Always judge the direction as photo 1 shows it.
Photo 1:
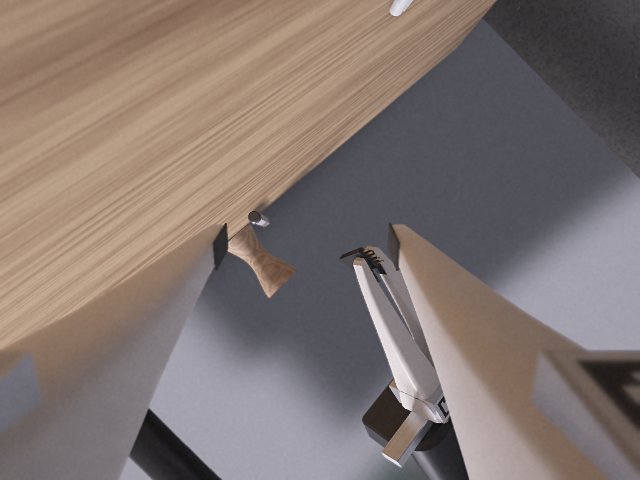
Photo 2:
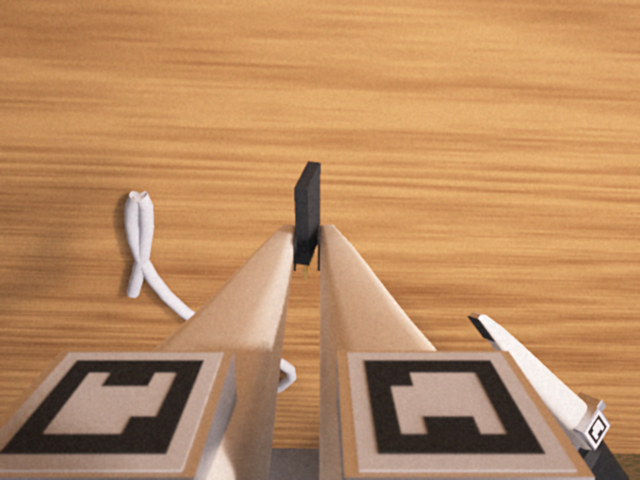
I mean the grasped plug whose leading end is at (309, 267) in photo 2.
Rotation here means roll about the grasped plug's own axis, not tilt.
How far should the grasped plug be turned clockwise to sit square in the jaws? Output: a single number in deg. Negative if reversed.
13
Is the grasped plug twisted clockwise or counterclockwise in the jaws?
Counterclockwise
